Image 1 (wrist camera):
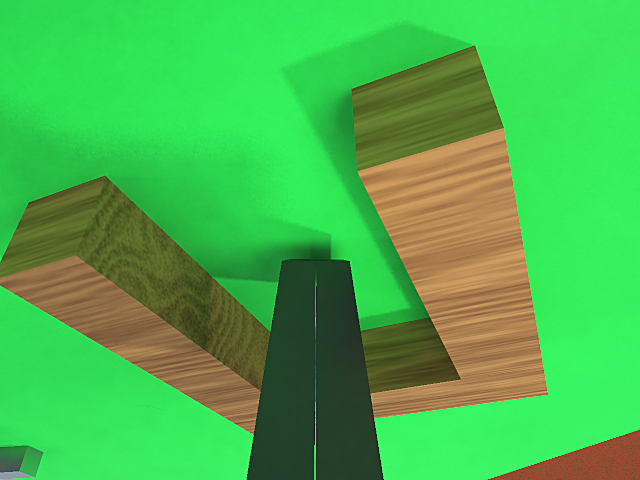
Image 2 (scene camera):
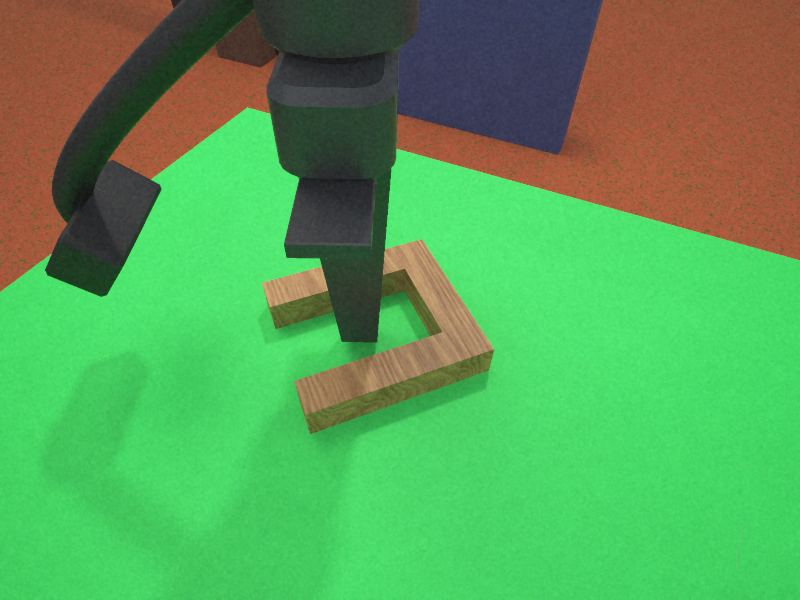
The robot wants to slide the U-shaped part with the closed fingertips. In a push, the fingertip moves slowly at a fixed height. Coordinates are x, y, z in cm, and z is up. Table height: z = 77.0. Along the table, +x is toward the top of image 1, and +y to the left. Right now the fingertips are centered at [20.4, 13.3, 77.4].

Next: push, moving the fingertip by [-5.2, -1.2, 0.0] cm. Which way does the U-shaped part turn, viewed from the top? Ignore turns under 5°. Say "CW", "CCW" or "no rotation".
no rotation

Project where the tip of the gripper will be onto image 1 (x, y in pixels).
[357, 375]
